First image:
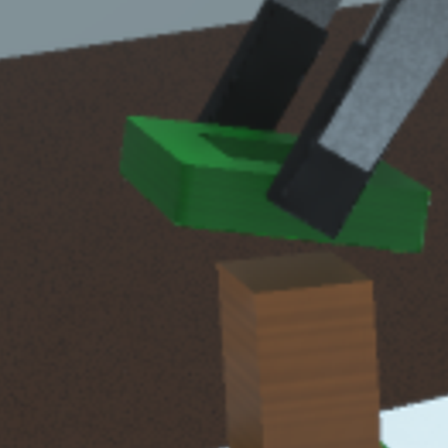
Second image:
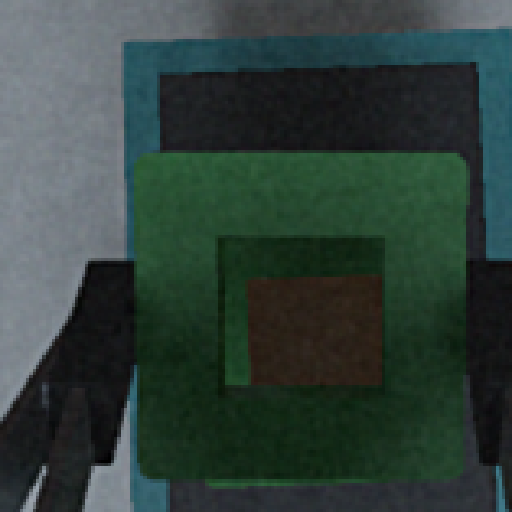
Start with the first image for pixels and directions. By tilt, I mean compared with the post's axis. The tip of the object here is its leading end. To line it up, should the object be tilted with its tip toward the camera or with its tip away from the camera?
Tilt it 3.6° with its tip away from the camera.
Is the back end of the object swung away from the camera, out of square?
Yes
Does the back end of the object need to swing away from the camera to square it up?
No
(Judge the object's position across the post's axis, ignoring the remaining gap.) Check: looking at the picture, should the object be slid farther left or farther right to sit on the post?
Farther right
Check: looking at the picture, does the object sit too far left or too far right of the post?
Too far left
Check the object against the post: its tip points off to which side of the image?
Left
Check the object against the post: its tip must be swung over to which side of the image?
Right
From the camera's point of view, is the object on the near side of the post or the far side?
The near side.
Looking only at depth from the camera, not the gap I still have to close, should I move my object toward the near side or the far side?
Toward the far side.
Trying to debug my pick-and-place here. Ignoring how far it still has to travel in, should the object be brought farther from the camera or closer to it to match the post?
Farther
